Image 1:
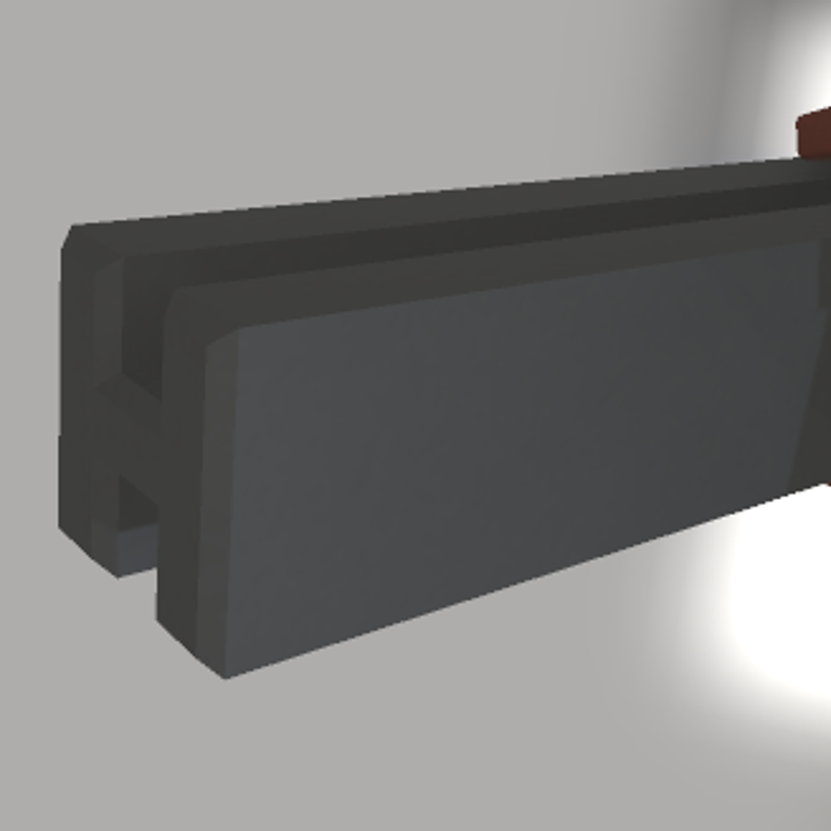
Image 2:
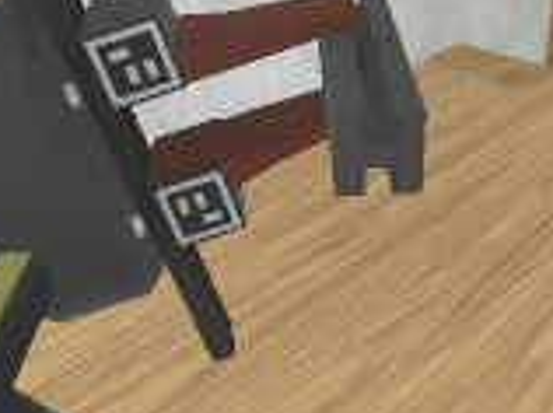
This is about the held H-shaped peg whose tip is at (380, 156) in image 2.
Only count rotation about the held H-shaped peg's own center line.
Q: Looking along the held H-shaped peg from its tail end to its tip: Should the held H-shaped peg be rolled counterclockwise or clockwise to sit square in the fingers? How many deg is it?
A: clockwise, 18°
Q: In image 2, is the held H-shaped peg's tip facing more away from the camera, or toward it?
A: toward
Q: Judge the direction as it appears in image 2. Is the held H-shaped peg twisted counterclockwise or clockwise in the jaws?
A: clockwise
